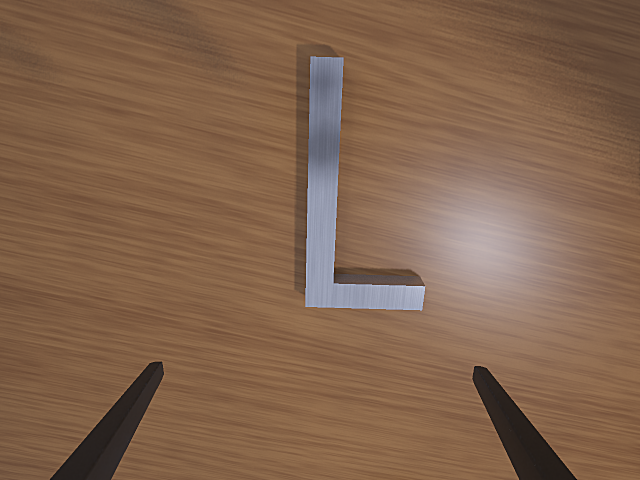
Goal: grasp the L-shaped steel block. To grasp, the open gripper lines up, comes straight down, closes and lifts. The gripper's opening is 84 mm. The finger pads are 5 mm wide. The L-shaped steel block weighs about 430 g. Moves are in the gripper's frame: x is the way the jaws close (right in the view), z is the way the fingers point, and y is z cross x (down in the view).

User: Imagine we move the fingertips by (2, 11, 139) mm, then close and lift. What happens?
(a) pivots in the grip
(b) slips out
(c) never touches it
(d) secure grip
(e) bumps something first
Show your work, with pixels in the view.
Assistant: Open fingertips: (252, 234) and (393, 236)
Their height above the table: 22 mm
Way in: clear.
Between the pads: nothing. They close 7 mm short of it.
Answer: c

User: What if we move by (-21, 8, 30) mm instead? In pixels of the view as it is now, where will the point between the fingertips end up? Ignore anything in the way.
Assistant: (259, 331)

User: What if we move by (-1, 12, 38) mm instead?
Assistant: (316, 330)
